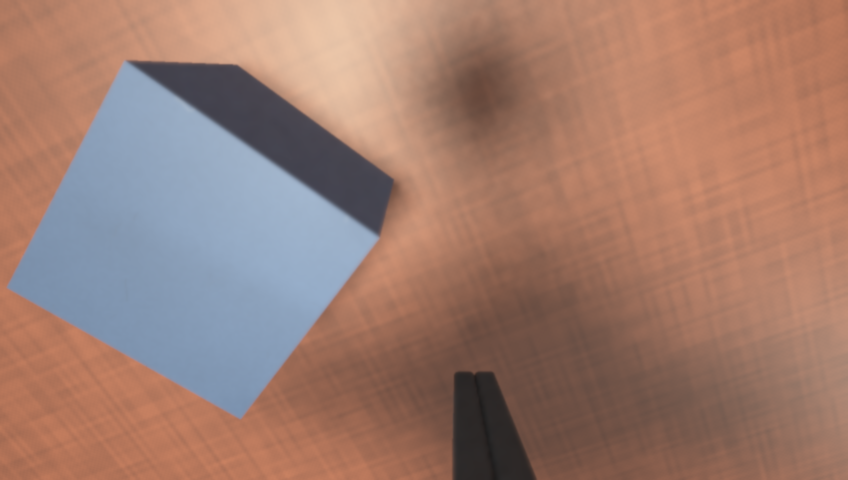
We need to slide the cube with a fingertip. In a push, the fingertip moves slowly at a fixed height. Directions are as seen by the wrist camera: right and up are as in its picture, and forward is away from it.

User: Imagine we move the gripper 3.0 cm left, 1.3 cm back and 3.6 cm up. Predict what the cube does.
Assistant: It slides, and turns counterclockwise by about 30° (seen from above).

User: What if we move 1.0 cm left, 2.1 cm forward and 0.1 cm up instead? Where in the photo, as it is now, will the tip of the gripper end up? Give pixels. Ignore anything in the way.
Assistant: (422, 366)
